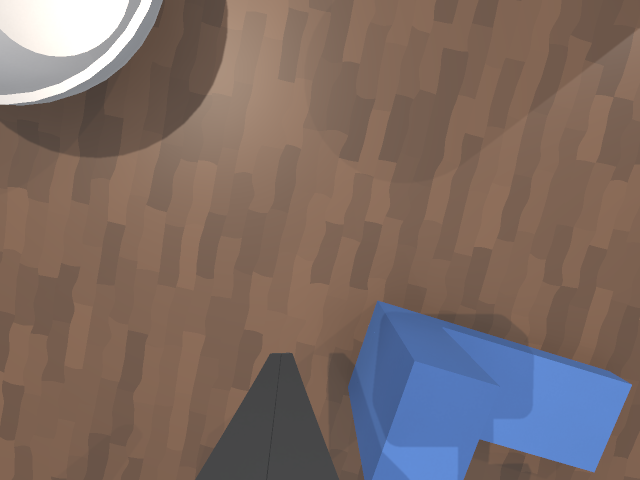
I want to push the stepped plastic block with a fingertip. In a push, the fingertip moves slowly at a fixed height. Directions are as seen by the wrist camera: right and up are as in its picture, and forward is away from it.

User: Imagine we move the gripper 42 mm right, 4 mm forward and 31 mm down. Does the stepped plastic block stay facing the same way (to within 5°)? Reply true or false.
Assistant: false

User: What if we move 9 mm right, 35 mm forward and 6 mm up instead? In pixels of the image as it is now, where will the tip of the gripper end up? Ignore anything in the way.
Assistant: (313, 317)

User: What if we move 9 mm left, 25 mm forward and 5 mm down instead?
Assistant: (264, 352)

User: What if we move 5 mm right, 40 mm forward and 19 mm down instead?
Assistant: (305, 375)

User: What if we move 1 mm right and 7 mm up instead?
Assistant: (285, 337)
